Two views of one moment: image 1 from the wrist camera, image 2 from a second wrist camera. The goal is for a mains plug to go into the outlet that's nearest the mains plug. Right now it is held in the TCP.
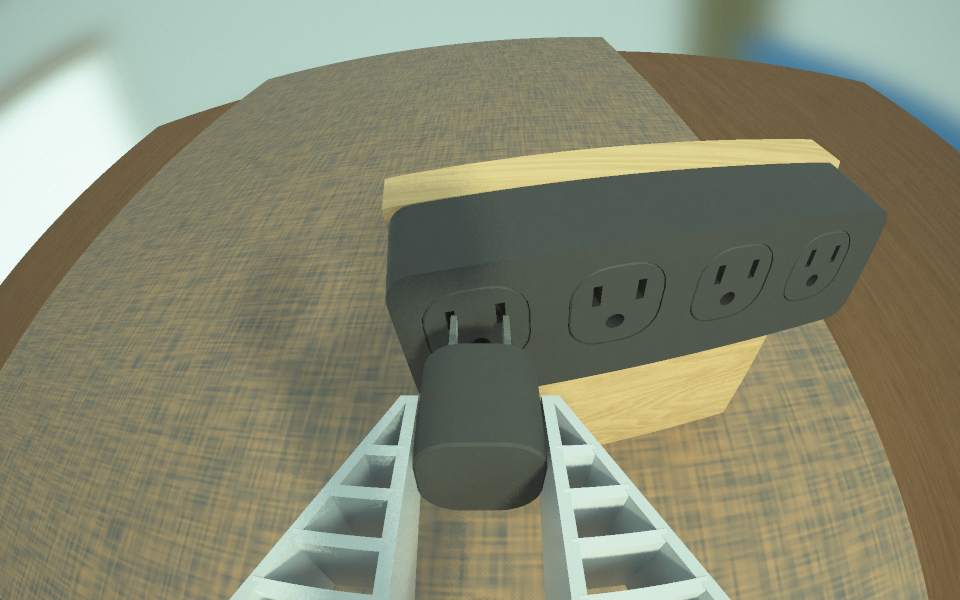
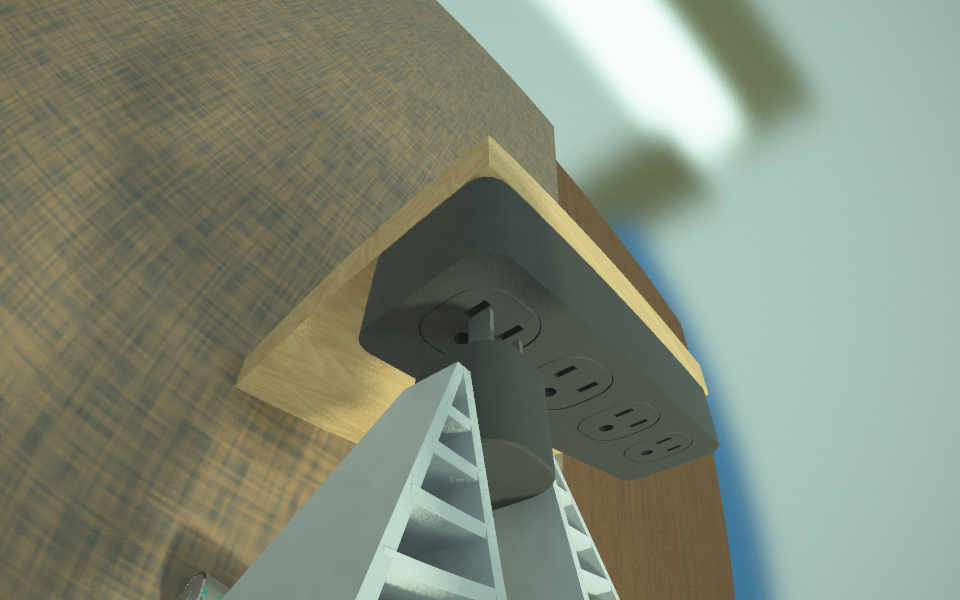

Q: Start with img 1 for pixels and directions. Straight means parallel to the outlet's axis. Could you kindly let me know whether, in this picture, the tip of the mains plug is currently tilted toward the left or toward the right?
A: The tip is tilted toward the right.
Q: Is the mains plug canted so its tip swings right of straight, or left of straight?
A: Right
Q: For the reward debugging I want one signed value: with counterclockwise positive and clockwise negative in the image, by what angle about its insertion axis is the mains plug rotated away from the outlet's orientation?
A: -6°
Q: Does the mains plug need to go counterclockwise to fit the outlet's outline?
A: Yes
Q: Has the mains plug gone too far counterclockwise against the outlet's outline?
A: No
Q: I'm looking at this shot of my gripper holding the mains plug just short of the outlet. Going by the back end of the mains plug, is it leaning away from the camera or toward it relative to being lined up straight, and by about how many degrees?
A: Toward the camera, 7°
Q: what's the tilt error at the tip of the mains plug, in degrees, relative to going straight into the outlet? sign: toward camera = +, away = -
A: -7°
